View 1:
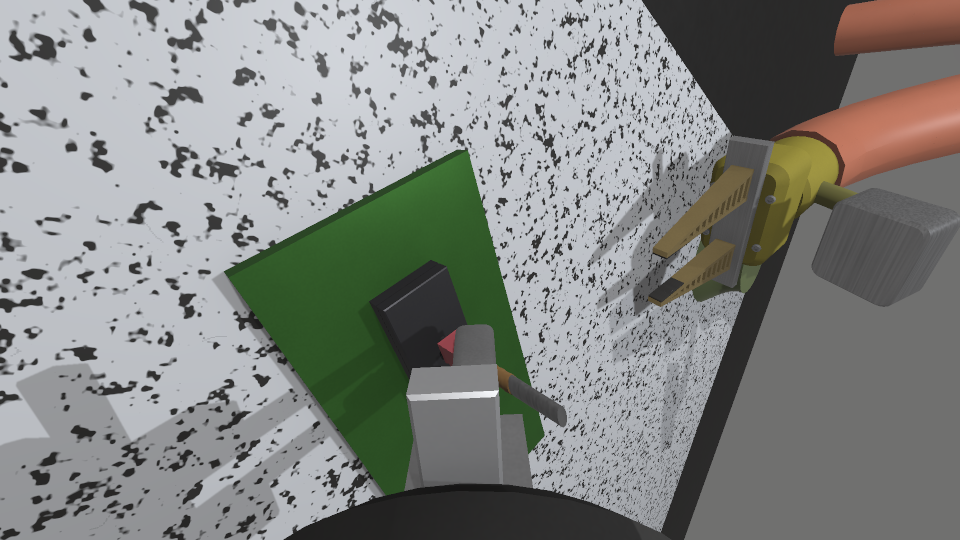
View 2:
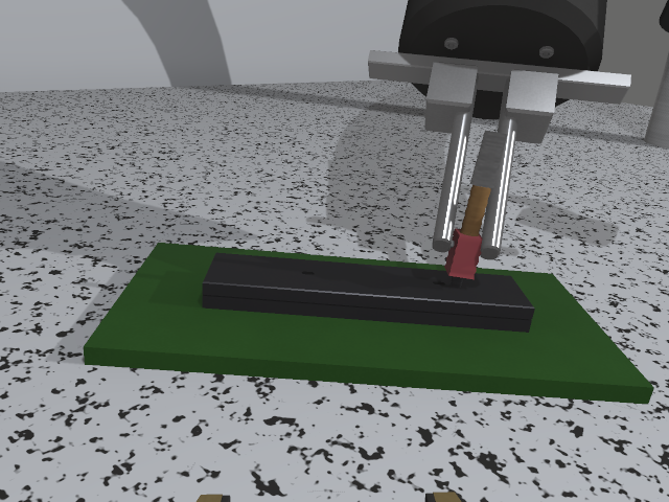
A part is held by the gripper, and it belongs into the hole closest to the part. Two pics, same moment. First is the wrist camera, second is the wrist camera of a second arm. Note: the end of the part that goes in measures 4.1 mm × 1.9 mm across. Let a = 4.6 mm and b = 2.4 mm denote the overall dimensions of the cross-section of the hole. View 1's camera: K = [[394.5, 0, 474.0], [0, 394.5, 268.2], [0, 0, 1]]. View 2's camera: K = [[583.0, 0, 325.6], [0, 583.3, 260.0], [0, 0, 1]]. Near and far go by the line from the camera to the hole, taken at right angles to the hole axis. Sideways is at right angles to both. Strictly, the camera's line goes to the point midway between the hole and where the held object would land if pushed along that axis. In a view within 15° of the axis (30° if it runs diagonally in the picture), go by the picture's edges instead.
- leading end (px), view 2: (455, 286)
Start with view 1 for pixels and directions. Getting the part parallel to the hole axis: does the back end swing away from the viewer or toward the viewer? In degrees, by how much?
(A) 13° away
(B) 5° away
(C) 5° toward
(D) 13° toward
B
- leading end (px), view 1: (443, 341)
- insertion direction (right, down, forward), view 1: [-0.65, -0.25, 0.71]
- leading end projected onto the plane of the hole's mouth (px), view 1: (442, 340)
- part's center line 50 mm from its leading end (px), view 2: (491, 150)
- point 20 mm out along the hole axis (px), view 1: (478, 379)
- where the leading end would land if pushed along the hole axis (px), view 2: (455, 286)
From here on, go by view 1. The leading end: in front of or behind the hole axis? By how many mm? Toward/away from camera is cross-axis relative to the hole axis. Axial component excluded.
in front, 4.2 mm
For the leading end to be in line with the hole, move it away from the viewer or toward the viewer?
away
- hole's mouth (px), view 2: (439, 283)
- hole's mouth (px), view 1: (443, 354)
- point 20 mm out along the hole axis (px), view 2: (448, 232)
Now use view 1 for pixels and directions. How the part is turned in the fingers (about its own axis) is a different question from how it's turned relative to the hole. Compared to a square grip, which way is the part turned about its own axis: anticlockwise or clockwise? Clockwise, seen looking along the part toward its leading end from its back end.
anticlockwise
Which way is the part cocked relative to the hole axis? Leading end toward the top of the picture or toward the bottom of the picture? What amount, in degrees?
0°
